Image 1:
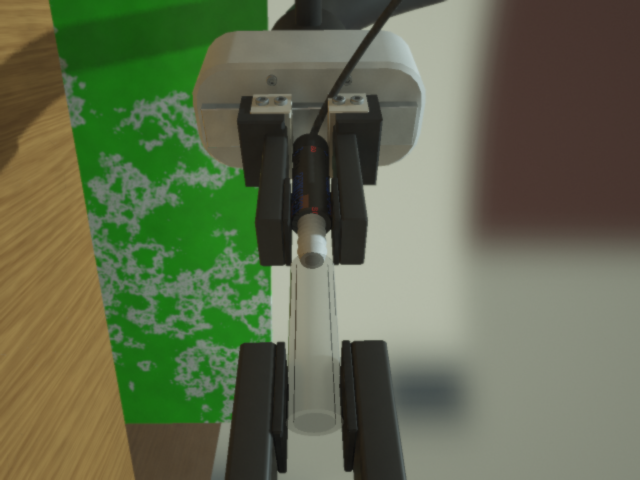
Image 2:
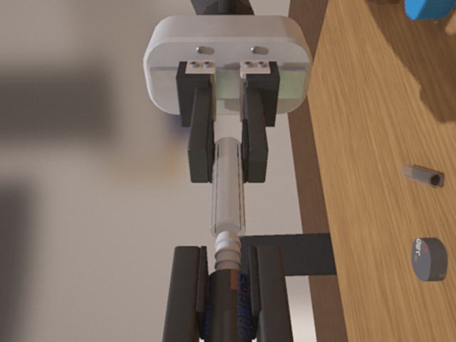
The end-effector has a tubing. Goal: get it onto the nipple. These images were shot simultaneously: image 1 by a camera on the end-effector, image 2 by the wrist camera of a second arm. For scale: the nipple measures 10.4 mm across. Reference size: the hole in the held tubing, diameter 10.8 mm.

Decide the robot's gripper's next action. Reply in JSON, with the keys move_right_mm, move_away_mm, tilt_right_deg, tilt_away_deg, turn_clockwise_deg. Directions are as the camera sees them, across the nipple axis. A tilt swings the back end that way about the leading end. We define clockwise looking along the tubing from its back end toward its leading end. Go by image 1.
{"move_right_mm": 0.0, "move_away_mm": 0.0, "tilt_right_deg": 0, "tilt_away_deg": 0, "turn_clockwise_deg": 0}
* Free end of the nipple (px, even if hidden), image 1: (312, 260)
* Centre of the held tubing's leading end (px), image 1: (312, 267)
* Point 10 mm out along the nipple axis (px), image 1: (312, 283)
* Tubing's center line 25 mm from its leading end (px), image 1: (313, 329)
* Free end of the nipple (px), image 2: (227, 237)
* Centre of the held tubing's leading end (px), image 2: (227, 231)
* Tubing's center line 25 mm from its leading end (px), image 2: (227, 187)
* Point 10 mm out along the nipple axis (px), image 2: (227, 217)
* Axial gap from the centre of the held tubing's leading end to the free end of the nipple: 3.0 mm
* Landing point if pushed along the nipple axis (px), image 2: (227, 237)
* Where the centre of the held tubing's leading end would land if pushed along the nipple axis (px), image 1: (312, 260)
